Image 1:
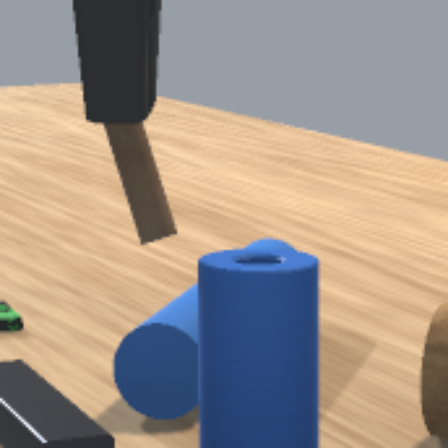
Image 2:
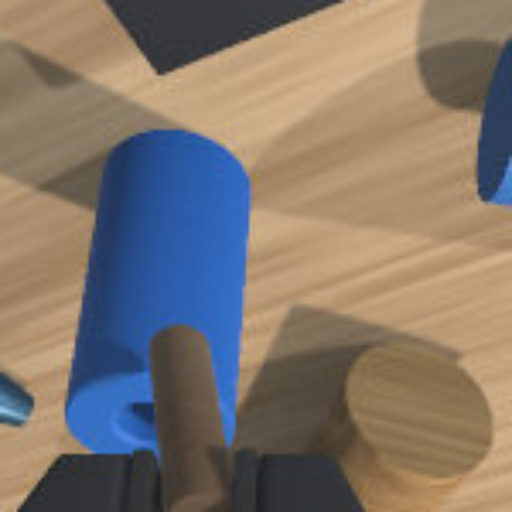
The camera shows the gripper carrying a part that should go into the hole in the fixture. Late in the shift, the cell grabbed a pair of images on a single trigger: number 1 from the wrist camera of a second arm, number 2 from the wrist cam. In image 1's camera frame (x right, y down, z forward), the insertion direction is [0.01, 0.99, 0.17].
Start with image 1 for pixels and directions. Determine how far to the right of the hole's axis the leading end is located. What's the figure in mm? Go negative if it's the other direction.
-18.5

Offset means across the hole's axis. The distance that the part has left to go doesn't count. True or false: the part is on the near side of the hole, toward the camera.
False

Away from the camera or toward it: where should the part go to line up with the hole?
Toward it

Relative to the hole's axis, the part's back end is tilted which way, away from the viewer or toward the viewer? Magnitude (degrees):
13° away

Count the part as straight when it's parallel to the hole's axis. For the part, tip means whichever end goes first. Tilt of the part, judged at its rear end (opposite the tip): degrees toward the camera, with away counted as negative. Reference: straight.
-13°
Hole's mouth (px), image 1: [258, 259]
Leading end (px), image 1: [159, 238]
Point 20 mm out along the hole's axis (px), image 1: [258, 152]
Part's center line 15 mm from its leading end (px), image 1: [135, 163]
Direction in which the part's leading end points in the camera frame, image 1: [0.30, 0.95, -0.06]
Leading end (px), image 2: [179, 351]
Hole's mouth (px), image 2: [149, 426]
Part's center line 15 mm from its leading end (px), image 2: [189, 424]
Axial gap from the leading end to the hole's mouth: 2.5 mm
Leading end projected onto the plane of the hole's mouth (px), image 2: [180, 334]
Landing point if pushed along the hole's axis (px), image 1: [159, 252]
